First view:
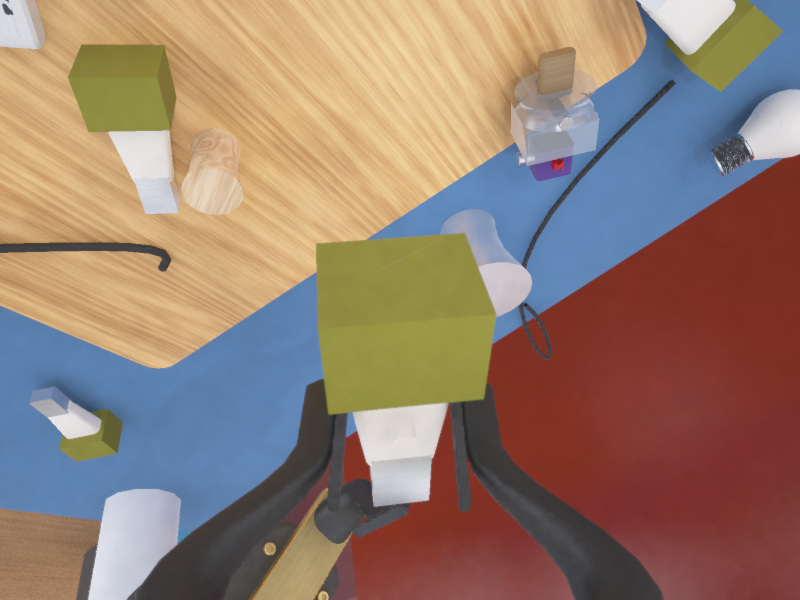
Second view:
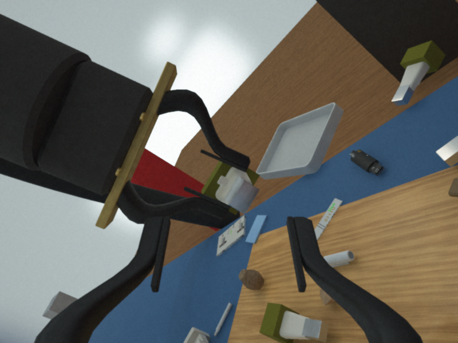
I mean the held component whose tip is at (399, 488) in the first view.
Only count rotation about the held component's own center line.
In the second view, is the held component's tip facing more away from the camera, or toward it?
toward

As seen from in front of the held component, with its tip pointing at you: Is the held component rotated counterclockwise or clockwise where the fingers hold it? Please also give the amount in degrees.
7° clockwise
